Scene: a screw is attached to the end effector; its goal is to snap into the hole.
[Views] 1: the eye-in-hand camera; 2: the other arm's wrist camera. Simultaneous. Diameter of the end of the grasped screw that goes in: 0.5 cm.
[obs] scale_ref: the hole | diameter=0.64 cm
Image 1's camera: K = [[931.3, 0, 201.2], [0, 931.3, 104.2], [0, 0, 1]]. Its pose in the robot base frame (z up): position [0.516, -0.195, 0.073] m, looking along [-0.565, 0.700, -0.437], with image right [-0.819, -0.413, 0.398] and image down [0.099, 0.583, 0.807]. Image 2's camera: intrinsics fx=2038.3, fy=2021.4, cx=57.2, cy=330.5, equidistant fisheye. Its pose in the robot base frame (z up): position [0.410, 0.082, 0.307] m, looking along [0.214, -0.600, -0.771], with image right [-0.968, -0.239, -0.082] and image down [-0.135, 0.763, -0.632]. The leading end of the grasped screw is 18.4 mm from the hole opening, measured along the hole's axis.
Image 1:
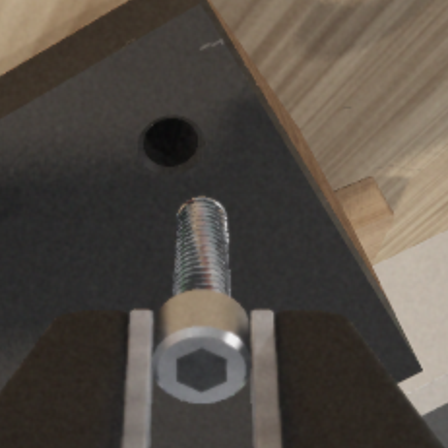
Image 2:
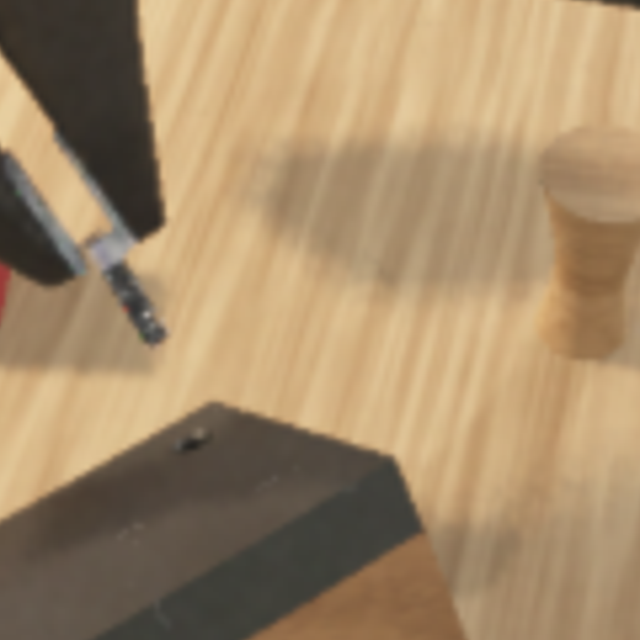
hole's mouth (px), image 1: (171, 145)
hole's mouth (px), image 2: (192, 441)
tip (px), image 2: (158, 340)
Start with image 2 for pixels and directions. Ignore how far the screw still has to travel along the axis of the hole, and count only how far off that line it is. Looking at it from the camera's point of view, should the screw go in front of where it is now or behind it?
front
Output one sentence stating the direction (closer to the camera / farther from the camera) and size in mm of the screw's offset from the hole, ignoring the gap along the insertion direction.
The screw is 1.7 mm farther from the camera.
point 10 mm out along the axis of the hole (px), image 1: (180, 190)
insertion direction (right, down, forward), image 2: [0.39, 0.88, 0.26]
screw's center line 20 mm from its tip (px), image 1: (201, 360)
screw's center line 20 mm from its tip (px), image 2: (98, 241)
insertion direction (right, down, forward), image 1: [-0.13, -0.44, 0.89]
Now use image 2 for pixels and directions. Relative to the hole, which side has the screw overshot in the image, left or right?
Right
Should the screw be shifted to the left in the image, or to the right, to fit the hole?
It should be shifted to the left.
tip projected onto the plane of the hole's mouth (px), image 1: (181, 130)
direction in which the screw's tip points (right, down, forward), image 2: [0.51, 0.83, 0.24]
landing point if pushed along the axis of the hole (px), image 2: (198, 435)
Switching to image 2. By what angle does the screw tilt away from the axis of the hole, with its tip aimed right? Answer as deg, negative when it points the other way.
7
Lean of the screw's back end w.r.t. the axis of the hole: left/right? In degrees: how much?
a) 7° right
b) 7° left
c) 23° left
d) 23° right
b
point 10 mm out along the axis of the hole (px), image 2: (170, 390)
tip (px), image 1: (201, 217)
